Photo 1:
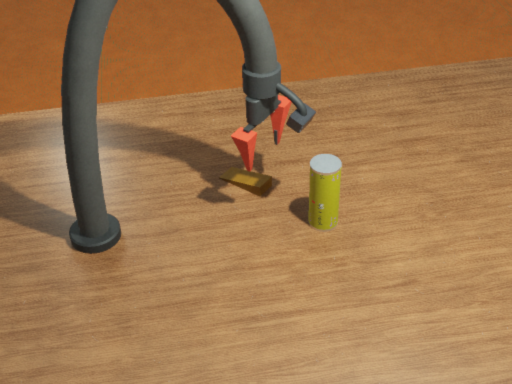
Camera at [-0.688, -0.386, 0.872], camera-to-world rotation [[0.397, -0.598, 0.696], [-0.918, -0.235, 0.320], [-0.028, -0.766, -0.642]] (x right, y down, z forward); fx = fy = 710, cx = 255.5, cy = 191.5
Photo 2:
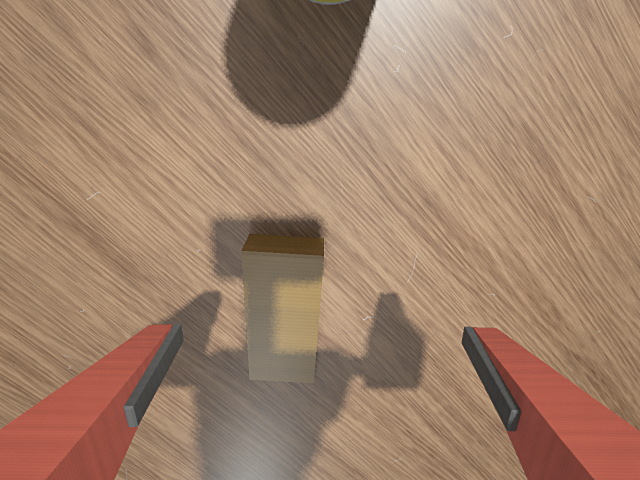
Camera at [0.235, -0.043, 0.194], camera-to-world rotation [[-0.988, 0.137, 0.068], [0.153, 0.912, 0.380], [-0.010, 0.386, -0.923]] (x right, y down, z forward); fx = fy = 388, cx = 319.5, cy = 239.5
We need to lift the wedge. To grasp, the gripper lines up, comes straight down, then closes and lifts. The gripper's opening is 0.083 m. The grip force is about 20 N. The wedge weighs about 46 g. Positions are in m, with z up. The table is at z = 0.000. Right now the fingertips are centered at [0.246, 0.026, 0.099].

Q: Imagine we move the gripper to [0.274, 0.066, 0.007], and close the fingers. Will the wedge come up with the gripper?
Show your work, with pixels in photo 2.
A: Open fingertips: [208, 297] and [357, 298]
Their height above the table: 0.007 m
Way in: clear.
The fingers overlap it by 0.010 m from their tips.
Width at the pads: 0.040 m
Once gripped, the pads press on it head-on.
Weight: about 46 g
Center of mass: [283, 301], 0.002 m horizontally from the middle of where it's gripped
The pads can hold that.
Answer: Yes.

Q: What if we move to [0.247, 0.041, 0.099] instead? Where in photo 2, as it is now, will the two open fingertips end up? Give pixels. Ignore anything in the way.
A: [193, 371] and [459, 374]
